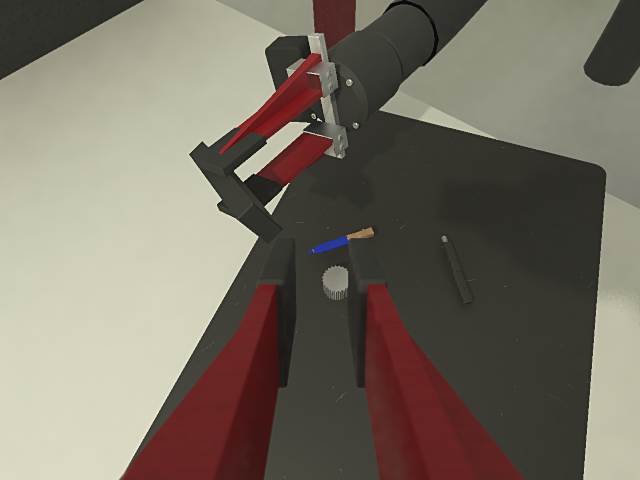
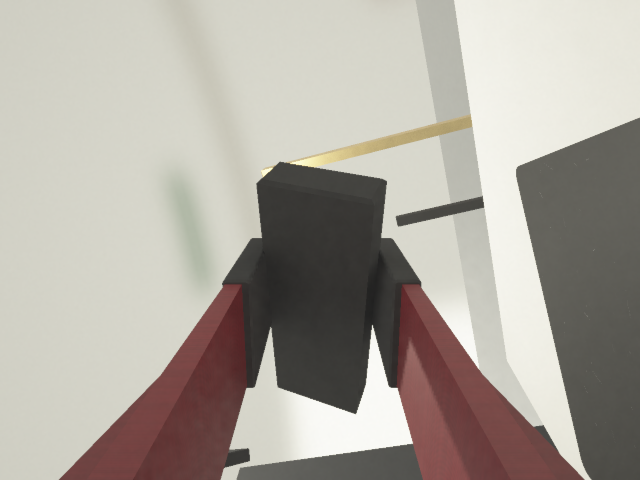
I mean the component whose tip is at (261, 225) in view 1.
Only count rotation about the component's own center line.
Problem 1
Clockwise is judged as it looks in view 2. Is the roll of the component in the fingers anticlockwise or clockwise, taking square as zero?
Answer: clockwise
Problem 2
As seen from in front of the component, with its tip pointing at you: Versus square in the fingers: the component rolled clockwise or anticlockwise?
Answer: anticlockwise
